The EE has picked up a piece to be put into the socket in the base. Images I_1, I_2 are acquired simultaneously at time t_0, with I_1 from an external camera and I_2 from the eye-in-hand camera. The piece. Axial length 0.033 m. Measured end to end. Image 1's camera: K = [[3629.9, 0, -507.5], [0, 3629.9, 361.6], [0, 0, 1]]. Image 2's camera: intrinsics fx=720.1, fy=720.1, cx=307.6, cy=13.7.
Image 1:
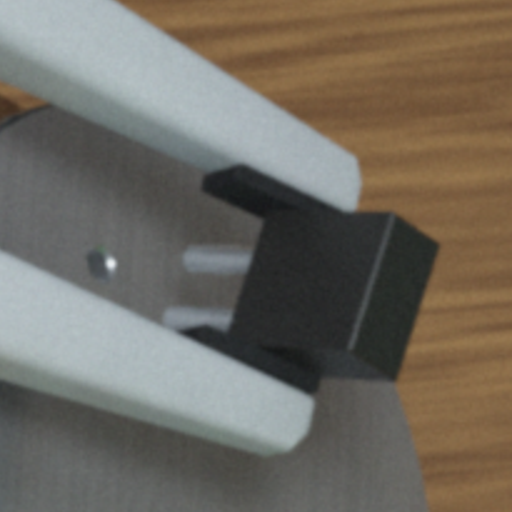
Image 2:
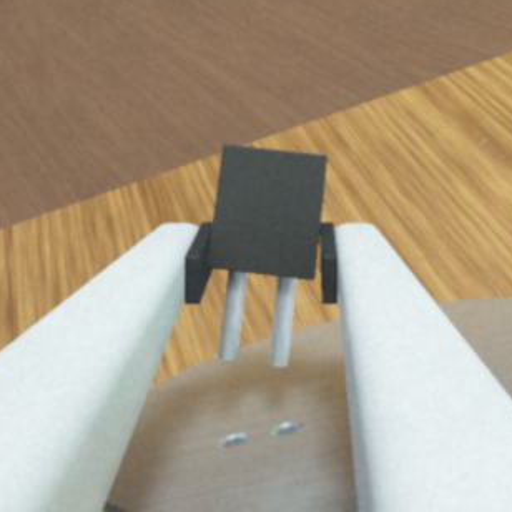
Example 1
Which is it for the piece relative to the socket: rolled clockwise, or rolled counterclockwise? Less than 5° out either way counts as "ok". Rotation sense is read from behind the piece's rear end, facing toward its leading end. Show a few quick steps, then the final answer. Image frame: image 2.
Across its leading end, its midline runs from (217, 356) to (287, 365)
Matched to the socket, that would run from (217, 357) to (287, 364)
So it's rolled about 2° clockwise
Answer: ok

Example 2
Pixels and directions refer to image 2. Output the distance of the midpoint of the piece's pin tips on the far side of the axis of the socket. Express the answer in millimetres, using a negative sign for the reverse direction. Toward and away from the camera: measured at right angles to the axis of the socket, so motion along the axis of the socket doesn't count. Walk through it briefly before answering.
Image 2: leading end at (252, 360), socket at (260, 434)
Image 1: leading end at (182, 289), socket at (98, 294)
Let g be the gap along the axis, d the offset away from image 2's camera, and s the offset to the right in image 2
s ≈ 0.5 mm
In image 2 it looks 10.1 mm out along the axis: 0.95 g + 0.3 d = 10.1
In image 1 it looks 2.7 mm across the axis (down is positive): 0.47 d + 0.88 s = 2.7
Solving: g = 9.1 mm, d = 4.8 mm
Answer: 4.8

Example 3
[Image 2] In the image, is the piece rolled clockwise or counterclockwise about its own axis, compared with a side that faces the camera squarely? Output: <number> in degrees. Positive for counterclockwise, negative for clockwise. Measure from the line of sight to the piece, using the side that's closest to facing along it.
-4

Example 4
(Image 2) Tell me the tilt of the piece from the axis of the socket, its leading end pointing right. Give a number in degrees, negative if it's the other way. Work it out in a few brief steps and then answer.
Leading end at (252, 360)
30 mm back along its center line: (275, 167)
If it were straight, that would be at (221, 169)
The difference has a component of 53.5 px right
At about 6.07 px/mm, that's 53.5 / 6.07 = 8.8 mm
Its rear end leans asin(8.8 / 30) = 17° that way, so its leading end points left
Answer: -17
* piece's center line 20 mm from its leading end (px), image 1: (310, 293)
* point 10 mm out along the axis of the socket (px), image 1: (162, 272)
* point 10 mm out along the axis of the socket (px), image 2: (249, 362)
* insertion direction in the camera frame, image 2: [0.19, 0.96, -0.20]
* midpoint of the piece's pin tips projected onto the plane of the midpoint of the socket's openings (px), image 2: (262, 423)
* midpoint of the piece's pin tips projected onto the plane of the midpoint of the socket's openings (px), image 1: (124, 308)
